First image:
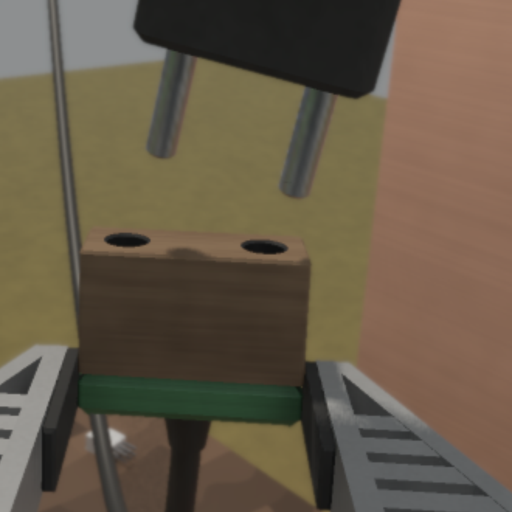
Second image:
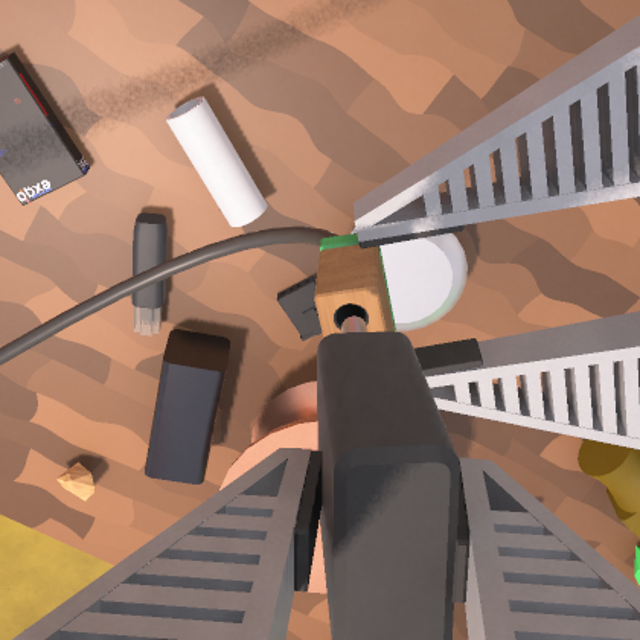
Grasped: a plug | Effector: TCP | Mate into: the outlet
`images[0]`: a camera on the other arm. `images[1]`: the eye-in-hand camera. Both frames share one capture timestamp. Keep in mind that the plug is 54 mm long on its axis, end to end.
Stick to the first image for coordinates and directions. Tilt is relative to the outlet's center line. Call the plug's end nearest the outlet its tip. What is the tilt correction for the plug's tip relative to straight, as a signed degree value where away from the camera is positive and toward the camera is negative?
-9°
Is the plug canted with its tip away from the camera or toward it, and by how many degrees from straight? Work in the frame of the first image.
Tip away from the camera, 9°
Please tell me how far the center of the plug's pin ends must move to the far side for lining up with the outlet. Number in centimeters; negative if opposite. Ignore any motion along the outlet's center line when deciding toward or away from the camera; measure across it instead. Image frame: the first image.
-0.05
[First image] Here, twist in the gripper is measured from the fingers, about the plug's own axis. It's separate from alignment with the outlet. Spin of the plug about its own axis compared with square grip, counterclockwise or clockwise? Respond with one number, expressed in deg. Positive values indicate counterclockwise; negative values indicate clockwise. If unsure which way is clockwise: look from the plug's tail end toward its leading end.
1
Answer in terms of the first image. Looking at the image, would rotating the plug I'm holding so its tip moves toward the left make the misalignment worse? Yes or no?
Yes
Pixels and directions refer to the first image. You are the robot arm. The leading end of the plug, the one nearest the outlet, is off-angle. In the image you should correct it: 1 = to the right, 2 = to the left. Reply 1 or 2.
1
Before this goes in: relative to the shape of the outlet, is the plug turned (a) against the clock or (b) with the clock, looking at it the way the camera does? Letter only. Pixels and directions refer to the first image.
b
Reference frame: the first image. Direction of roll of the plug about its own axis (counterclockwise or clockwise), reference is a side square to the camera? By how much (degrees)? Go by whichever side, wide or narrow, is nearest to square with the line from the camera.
6 degrees clockwise
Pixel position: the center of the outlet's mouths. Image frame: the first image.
[195, 243]
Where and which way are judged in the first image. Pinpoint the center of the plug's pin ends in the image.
[225, 173]
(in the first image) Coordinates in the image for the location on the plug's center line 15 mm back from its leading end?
[251, 70]
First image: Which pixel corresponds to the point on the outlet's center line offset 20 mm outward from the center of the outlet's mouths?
[201, 100]
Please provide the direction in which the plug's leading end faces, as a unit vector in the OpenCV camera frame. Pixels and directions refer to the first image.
[-0.20, 0.93, 0.32]
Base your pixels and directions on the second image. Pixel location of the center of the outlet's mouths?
[360, 360]
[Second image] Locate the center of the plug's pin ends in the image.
[353, 377]
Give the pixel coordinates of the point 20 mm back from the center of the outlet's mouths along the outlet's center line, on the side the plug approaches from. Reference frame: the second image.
[358, 430]
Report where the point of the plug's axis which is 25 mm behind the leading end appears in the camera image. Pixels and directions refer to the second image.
[369, 449]
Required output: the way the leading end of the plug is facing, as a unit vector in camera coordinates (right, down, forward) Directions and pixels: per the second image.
[-0.07, -0.27, 0.96]
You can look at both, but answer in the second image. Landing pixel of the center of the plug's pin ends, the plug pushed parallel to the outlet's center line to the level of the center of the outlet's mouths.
[354, 344]
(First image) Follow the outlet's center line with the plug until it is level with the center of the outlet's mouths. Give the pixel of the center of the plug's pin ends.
[222, 243]
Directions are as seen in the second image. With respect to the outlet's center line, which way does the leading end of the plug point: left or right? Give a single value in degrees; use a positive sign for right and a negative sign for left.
-6
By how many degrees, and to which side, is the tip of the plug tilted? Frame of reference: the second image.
6° to the left
